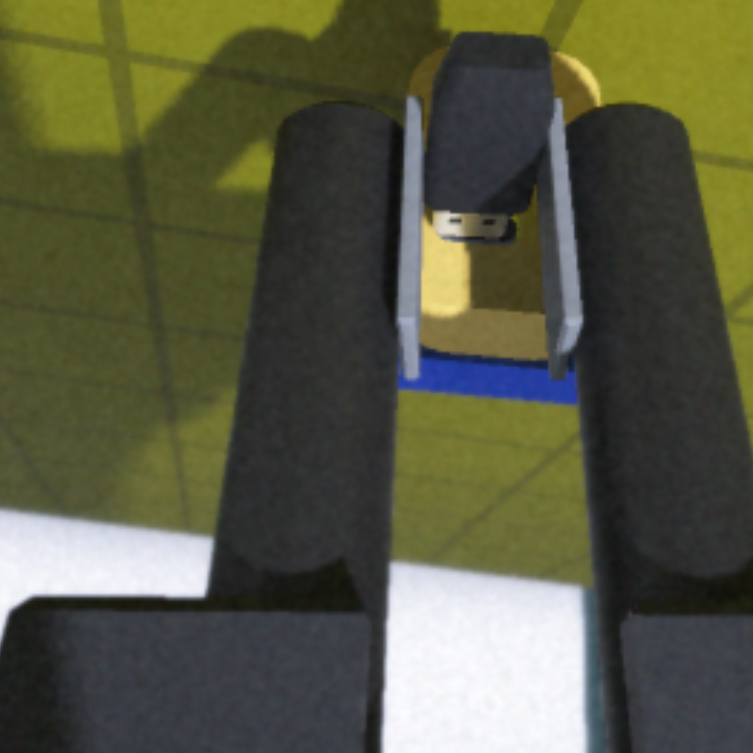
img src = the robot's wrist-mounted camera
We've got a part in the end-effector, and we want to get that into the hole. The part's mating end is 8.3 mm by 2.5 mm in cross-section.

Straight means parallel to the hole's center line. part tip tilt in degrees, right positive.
-4
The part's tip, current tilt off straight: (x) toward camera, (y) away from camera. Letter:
x
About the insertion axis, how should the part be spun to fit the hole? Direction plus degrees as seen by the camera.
CW 4°
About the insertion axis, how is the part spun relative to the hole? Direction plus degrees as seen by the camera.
CCW 4°
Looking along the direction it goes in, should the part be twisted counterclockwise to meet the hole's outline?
No.
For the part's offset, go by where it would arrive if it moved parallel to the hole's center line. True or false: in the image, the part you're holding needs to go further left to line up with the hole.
False
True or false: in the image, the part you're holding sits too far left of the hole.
True
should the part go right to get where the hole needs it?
yes
